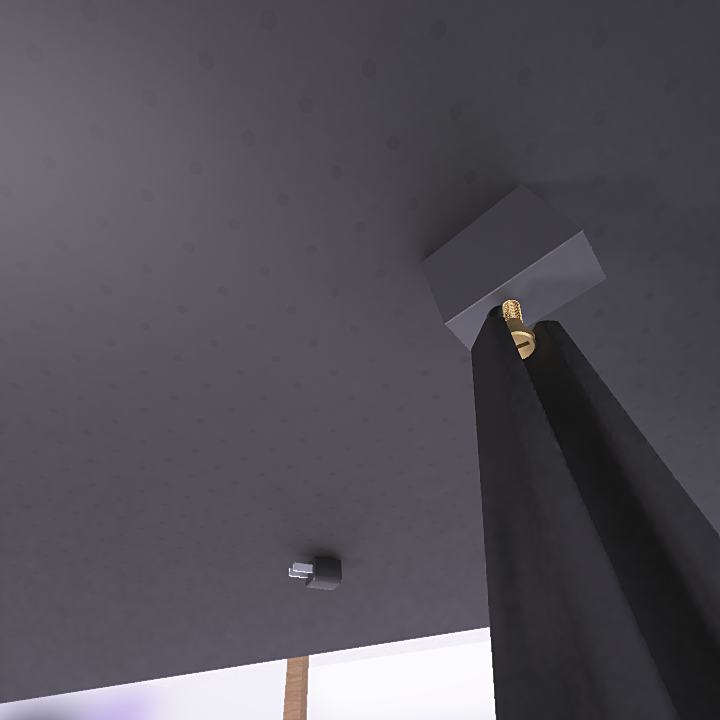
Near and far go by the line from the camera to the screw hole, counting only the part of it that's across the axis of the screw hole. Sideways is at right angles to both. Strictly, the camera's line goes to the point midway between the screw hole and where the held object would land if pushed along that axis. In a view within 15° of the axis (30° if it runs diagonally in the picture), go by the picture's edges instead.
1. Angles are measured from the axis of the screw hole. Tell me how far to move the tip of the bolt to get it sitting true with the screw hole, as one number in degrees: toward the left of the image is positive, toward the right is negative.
13°

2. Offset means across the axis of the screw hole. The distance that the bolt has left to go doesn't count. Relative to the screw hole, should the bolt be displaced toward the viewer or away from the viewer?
Away from the viewer

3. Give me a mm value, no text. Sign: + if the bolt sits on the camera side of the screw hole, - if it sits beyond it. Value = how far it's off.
1

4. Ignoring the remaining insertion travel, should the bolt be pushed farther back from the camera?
Yes.

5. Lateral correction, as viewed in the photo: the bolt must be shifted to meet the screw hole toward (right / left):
Left

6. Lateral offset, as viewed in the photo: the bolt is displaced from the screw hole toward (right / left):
Right

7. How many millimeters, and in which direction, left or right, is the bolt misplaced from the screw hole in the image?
4 mm, right
